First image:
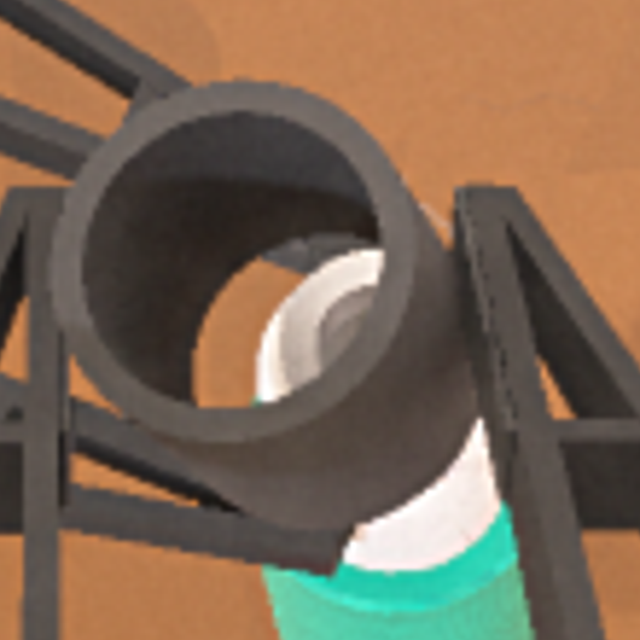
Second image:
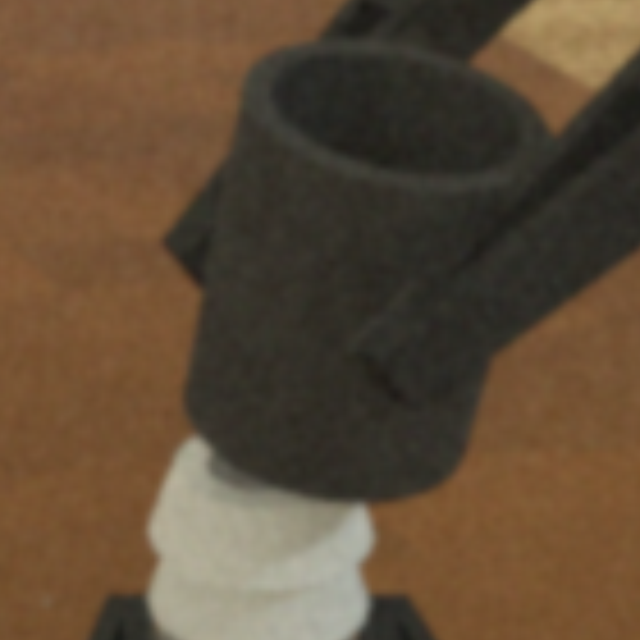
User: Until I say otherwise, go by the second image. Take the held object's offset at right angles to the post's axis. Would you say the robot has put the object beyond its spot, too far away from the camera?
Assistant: No
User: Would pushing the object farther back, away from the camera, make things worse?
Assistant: No
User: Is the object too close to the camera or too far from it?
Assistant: Too close
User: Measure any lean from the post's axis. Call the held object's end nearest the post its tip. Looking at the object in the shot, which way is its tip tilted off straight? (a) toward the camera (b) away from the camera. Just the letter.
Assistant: b
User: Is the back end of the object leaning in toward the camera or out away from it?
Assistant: toward
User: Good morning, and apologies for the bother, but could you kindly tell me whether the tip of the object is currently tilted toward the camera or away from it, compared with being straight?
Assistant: Away
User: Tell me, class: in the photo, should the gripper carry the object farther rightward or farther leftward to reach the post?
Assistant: It should carry it farther leftward.
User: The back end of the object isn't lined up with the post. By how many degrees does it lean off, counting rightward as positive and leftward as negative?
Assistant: +9°
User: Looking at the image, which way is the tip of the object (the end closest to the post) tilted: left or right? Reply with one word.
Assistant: left
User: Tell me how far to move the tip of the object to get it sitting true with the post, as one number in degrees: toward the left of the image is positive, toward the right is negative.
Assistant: -9°
